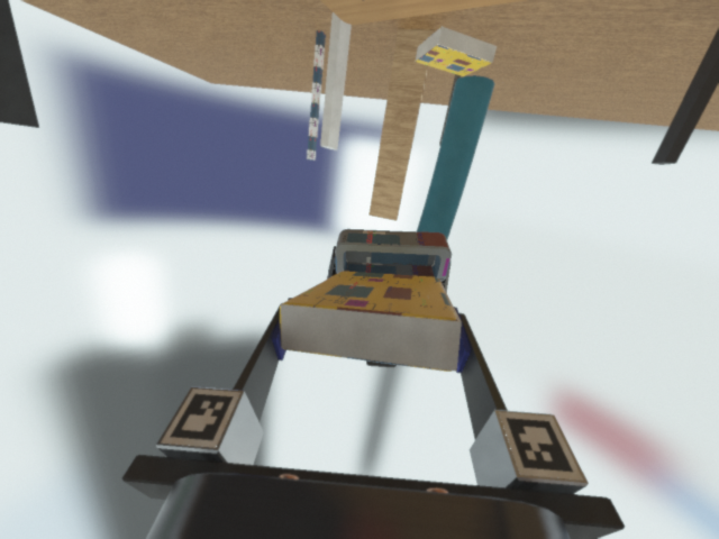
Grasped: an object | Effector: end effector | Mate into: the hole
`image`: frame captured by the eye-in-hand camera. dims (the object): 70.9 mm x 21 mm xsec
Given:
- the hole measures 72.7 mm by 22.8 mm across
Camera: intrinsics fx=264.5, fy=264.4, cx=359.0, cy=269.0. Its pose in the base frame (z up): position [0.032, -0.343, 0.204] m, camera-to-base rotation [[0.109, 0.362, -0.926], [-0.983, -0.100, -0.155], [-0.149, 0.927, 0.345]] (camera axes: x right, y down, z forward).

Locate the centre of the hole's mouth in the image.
(390, 265)
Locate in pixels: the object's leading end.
(387, 288)
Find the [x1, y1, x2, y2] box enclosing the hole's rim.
[342, 250, 442, 279]
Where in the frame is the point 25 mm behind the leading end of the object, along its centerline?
(382, 296)
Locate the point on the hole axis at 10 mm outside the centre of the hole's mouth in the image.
(391, 273)
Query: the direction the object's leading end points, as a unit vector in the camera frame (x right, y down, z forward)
[0.21, -0.14, 0.97]
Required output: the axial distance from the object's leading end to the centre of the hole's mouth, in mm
19.1
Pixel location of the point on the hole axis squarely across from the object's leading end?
(391, 281)
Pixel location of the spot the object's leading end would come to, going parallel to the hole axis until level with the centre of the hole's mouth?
(386, 272)
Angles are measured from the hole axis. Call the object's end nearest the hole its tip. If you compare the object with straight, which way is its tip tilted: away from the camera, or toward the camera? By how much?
Away from the camera, 28.6 degrees
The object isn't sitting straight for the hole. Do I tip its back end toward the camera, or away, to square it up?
Away
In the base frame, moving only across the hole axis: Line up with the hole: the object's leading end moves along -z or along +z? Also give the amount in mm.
6.6 mm -z
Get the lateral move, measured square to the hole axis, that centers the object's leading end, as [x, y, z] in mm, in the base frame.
[2.2, -1.6, -6.6]
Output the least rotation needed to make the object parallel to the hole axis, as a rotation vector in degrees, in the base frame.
[7, -26, -12]
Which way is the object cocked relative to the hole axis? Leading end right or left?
right
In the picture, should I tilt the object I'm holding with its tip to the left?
Yes
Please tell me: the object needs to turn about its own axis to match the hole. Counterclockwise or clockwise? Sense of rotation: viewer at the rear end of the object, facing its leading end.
clockwise
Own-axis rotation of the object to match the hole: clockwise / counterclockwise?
clockwise
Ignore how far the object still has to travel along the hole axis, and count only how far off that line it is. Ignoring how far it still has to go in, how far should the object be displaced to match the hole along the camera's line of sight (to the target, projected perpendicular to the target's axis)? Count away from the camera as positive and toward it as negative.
-6.3 mm
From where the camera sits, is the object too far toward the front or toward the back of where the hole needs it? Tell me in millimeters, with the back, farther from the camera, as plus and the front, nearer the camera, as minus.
+6.3 mm
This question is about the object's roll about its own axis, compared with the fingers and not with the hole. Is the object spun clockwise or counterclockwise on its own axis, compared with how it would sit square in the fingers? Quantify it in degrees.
0.6° counterclockwise
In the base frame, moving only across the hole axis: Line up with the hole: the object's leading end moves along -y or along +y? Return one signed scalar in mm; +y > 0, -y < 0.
-1.6
